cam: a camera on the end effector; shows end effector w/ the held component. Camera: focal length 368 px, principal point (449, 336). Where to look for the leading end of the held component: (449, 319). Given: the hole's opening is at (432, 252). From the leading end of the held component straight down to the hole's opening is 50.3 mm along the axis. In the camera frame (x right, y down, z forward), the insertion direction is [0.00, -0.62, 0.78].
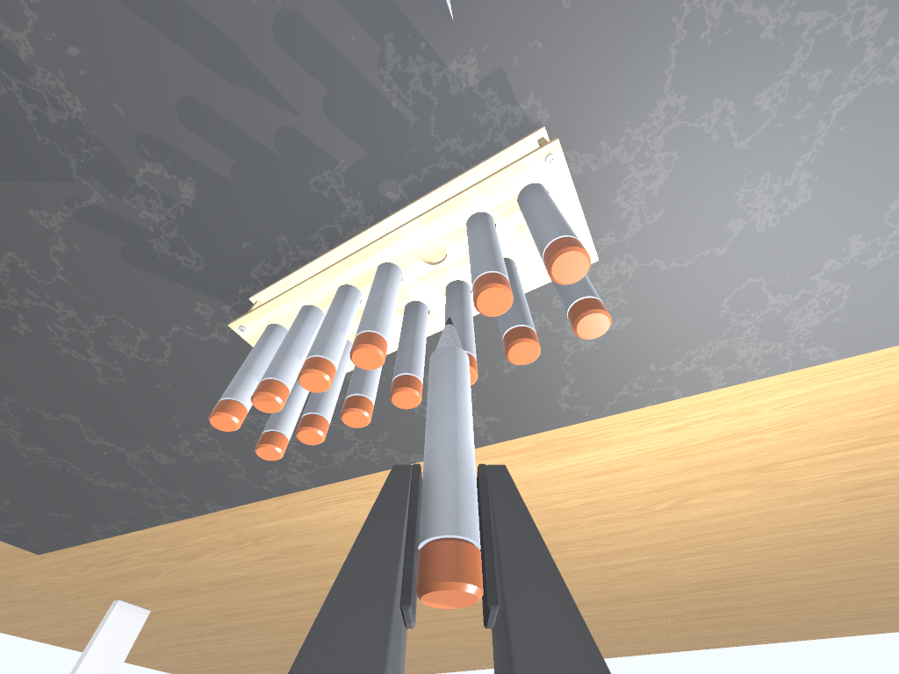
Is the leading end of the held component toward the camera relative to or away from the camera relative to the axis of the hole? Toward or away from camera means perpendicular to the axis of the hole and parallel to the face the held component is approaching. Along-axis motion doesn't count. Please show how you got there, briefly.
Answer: Leading end at (449, 319), hole at (432, 252)
Gap along the axis ≈ 50.3 mm
Pushed straight in, it lands at (449, 259)
Its miss has a component of 6.3 px away from the camera
Scale that way ≈ 1.89 px/mm
Offset = 6.3 / 1.89 = 3.3 mm
=> away
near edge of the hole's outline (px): (433, 238)
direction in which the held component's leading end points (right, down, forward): [0.00, -0.63, 0.78]
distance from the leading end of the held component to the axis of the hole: 8.8 mm
